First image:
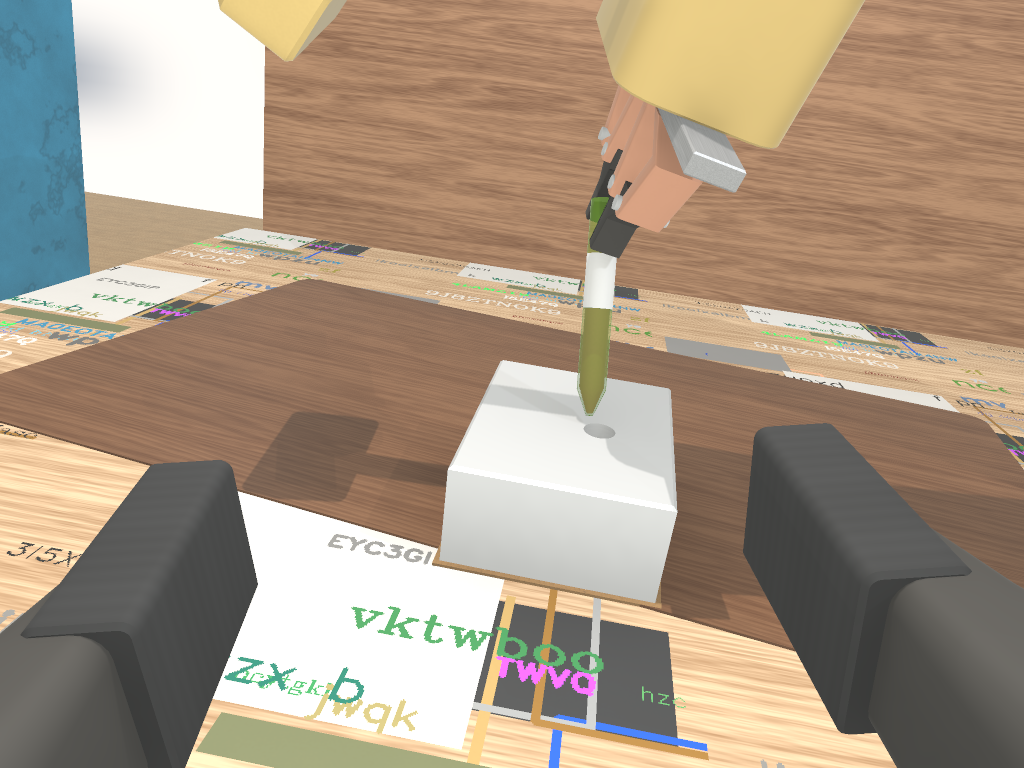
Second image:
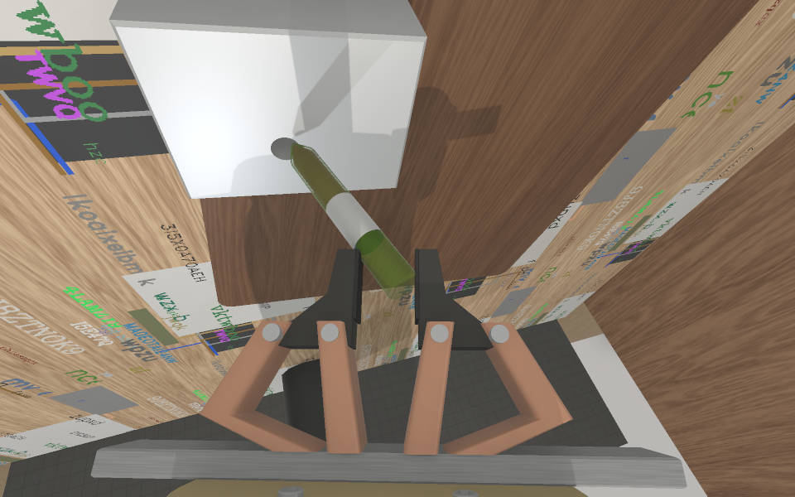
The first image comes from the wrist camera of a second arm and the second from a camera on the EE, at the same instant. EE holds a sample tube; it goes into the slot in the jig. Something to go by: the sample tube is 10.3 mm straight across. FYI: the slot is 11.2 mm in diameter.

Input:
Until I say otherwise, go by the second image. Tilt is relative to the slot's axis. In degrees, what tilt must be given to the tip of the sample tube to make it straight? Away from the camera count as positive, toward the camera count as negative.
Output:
-6°

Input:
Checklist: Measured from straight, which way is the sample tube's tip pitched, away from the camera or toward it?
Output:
The tip is pitched 6° away from the camera.

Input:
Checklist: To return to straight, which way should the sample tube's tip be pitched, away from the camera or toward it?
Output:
The tip should be pitched 6° toward the camera.

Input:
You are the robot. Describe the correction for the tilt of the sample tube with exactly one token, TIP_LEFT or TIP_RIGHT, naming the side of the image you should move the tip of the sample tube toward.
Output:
TIP_RIGHT

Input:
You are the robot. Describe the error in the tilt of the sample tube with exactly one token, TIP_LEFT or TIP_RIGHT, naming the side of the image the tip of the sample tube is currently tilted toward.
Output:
TIP_LEFT

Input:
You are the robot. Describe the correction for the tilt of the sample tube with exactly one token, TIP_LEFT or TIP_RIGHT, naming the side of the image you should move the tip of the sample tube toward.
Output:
TIP_RIGHT

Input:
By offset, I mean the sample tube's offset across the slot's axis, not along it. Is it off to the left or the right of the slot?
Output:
right

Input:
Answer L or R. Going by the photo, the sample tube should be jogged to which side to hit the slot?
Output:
L

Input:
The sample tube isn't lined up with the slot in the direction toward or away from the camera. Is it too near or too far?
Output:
Too near
